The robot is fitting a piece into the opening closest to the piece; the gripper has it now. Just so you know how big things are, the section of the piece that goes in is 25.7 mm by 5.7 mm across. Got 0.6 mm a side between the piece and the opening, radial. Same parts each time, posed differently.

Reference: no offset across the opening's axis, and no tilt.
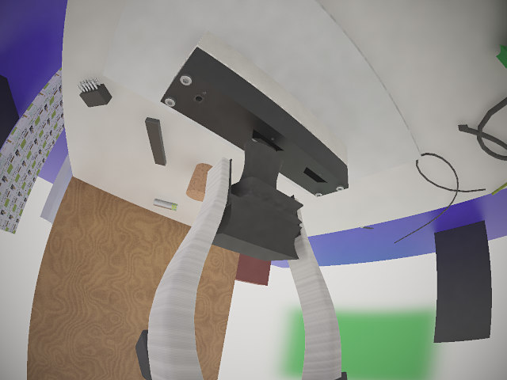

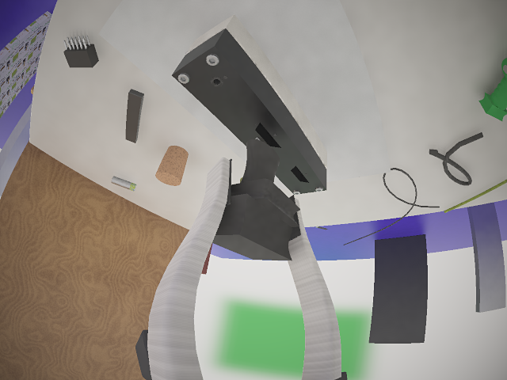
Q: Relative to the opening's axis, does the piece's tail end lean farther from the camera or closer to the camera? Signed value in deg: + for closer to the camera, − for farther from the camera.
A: 0.0
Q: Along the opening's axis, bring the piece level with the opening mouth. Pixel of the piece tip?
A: [266, 136]

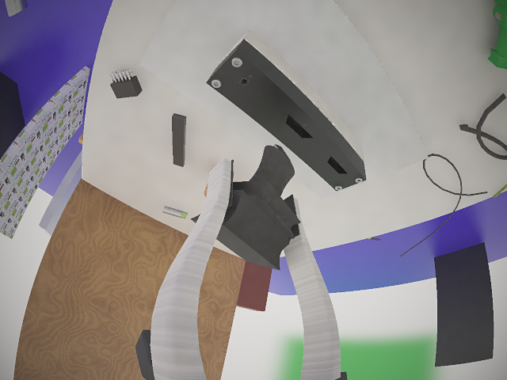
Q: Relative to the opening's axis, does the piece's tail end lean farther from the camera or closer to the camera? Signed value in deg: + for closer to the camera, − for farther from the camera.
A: -3.2
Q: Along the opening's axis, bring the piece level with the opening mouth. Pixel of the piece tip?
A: [287, 129]

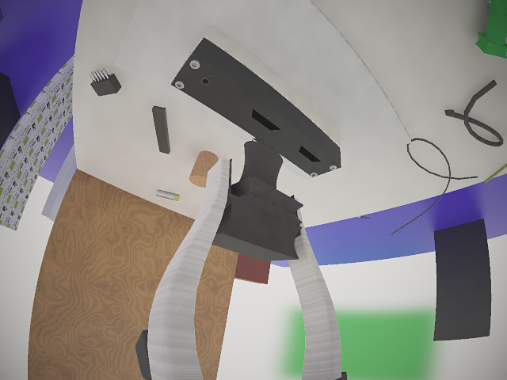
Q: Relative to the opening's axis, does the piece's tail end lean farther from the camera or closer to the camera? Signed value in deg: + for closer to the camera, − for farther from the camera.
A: 0.0
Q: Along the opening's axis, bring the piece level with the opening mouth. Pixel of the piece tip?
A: [270, 117]
